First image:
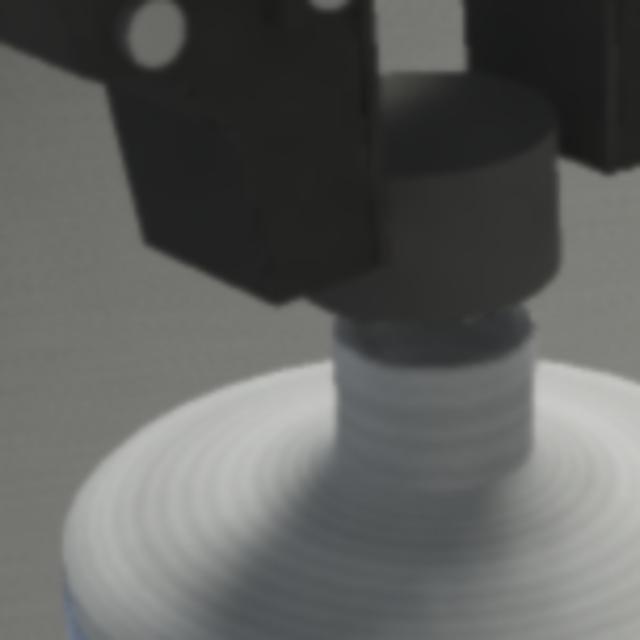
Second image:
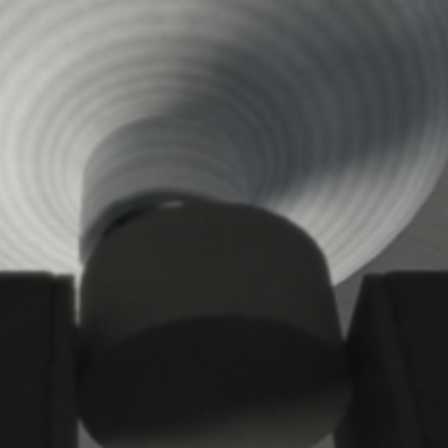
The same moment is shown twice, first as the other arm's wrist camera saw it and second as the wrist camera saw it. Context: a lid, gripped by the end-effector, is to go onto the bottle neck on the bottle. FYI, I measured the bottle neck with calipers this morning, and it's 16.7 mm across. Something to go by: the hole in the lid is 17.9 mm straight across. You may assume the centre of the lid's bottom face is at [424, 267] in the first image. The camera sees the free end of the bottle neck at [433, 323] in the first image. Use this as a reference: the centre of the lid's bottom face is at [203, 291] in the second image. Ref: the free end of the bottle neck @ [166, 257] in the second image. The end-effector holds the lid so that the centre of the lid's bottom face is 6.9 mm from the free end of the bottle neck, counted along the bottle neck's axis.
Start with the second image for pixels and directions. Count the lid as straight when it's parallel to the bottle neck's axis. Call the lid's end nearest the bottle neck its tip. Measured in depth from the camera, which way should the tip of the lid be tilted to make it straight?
Away from the camera

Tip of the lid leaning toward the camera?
Yes

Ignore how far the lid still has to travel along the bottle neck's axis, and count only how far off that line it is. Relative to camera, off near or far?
Near

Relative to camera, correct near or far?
Far

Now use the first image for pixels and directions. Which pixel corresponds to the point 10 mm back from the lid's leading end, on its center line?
[416, 150]

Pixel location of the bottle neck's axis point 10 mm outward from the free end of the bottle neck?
[432, 211]

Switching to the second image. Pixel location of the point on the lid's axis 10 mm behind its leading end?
[211, 380]

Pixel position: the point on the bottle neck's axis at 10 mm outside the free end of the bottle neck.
[168, 335]

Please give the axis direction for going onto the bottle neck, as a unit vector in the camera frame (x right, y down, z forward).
[0.02, -0.74, 0.68]

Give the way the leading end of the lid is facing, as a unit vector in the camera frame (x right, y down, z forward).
[0.00, -0.77, 0.64]

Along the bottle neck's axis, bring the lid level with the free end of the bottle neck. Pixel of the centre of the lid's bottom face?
[199, 239]

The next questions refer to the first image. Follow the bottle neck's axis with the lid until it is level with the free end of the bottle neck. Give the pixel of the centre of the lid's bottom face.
[425, 344]
